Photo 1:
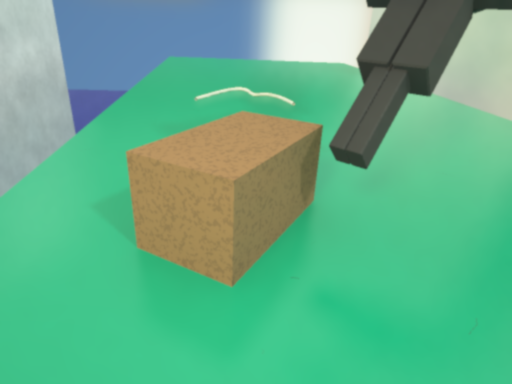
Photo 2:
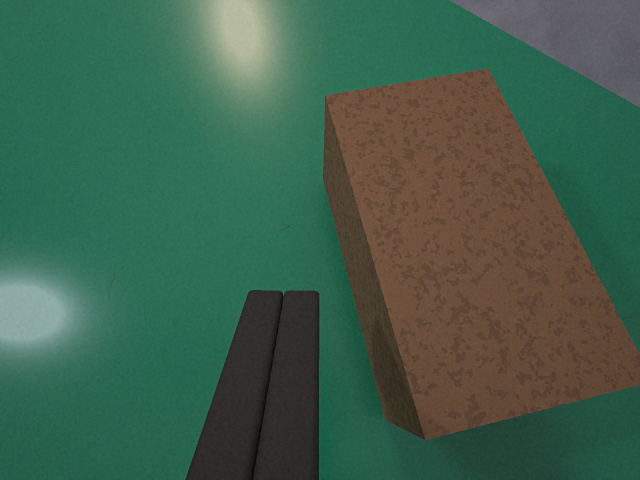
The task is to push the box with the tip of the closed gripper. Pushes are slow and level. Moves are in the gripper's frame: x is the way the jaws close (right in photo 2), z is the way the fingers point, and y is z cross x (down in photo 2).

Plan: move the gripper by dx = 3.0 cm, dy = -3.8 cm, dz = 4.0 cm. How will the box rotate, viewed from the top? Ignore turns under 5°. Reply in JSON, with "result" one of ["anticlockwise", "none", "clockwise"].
{"result": "clockwise"}

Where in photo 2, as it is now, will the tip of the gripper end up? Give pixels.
(376, 158)
